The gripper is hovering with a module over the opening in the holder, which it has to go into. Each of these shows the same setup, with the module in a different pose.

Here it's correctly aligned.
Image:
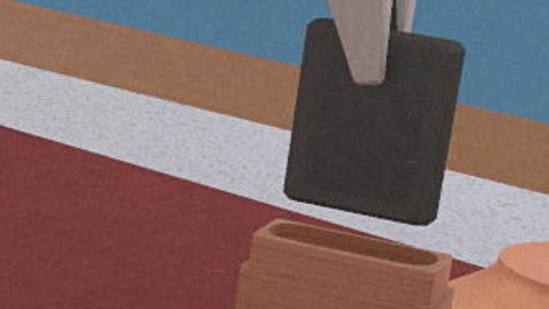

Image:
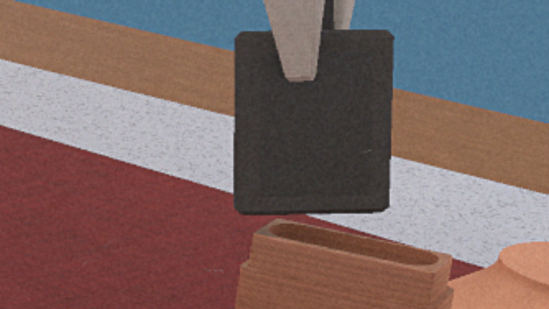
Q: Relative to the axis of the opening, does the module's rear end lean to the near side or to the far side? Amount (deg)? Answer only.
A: far side, 5 deg
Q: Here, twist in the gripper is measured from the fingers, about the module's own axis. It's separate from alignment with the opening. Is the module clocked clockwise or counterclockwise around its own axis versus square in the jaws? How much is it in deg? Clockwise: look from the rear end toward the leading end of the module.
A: counterclockwise, 25 deg
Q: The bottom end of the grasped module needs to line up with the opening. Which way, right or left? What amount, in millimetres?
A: right, 12.4 mm
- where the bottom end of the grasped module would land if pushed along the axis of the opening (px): [307, 235]
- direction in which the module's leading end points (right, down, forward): [0.01, 0.96, 0.28]
